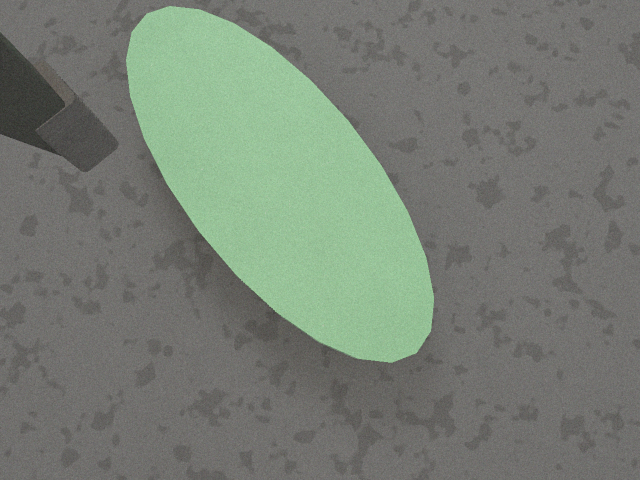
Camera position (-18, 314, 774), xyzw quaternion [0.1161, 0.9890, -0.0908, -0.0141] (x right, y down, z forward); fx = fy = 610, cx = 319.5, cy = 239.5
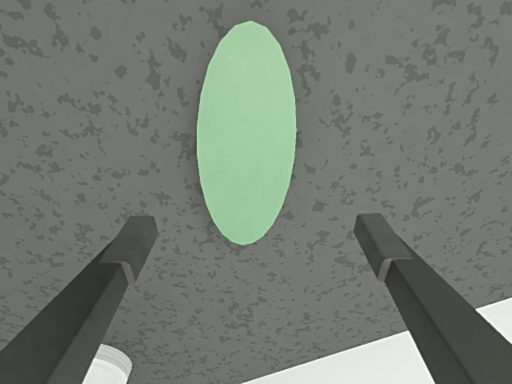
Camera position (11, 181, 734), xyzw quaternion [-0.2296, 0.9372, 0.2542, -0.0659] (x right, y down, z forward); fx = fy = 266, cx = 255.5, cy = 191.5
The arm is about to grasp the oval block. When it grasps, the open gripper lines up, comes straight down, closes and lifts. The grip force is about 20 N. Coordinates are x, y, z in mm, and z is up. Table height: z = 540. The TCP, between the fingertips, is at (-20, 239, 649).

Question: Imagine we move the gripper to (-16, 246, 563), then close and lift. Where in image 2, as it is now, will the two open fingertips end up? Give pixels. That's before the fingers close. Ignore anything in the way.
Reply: (187, 153) and (302, 152)

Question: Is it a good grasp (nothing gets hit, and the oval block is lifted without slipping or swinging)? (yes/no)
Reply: no

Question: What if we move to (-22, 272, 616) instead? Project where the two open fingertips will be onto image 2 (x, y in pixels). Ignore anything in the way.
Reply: (161, 233) and (301, 232)
